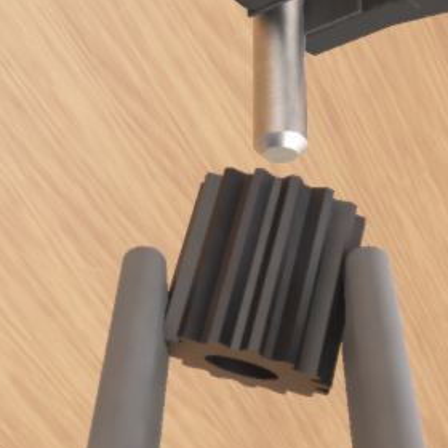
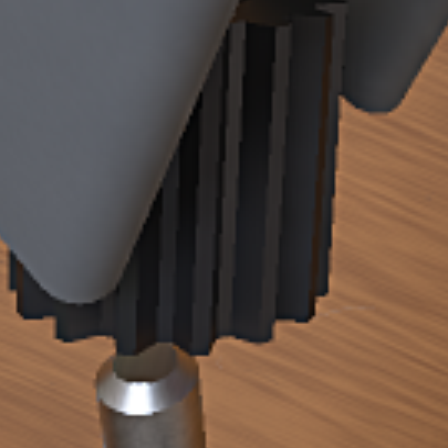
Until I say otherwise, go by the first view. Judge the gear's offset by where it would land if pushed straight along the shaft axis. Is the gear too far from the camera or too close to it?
Too close to the camera, by 4.5 mm.

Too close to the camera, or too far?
Too close.

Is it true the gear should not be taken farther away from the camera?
No

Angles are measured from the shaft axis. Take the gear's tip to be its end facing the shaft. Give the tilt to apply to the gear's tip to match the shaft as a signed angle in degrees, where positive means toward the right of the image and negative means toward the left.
-14.5°

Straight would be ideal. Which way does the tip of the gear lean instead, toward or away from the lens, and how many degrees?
Toward the lens, 5.8°

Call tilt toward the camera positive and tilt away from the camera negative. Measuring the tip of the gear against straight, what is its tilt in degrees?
+5.8°

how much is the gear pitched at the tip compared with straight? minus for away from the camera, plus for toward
+5.8°
